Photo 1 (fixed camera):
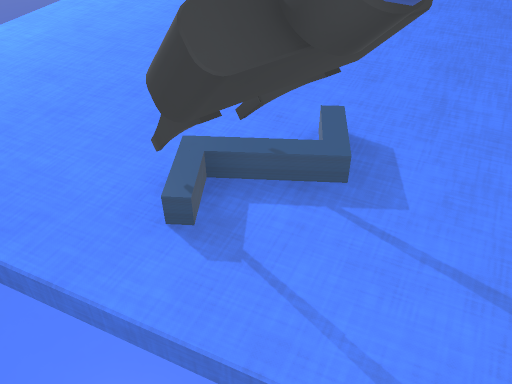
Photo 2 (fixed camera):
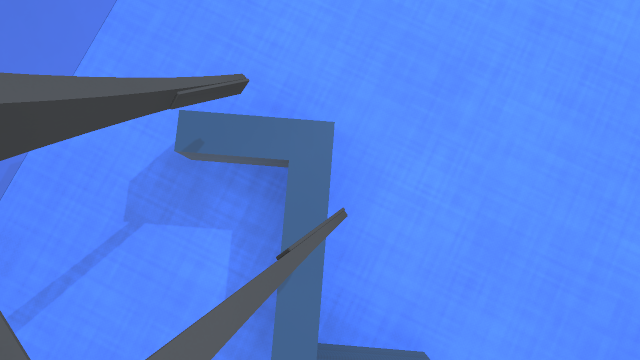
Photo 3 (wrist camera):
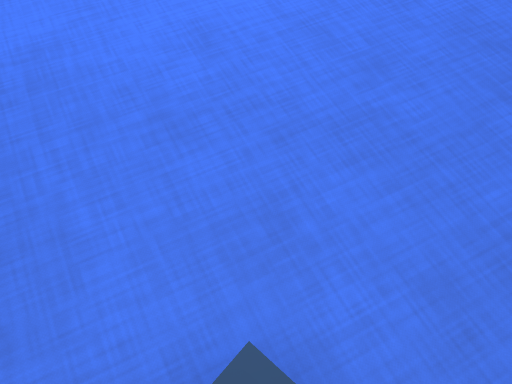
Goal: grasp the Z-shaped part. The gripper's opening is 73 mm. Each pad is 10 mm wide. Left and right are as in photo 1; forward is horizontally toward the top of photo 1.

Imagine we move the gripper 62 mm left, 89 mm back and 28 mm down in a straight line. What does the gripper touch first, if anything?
The Z-shaped part
